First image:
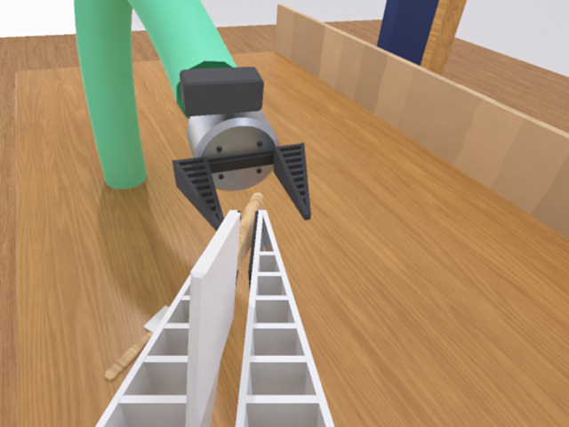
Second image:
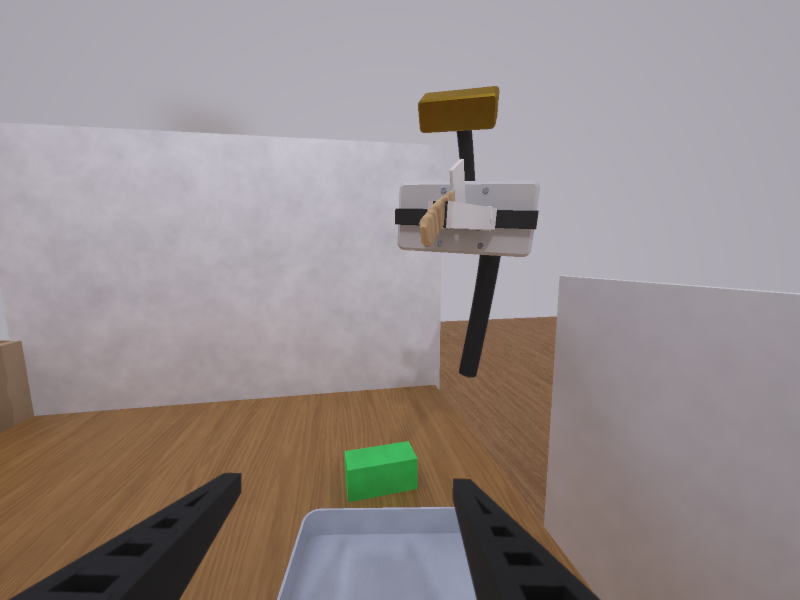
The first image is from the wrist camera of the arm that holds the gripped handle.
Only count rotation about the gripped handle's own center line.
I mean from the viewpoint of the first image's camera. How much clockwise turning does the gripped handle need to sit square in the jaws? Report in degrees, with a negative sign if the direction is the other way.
-5.4

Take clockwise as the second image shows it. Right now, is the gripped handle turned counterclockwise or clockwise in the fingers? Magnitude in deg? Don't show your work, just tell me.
Counterclockwise, 5.4°

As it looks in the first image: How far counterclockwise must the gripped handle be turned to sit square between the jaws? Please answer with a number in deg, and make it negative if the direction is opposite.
5.4

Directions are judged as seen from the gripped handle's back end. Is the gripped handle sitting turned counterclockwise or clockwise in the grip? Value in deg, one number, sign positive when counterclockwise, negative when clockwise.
-5.4
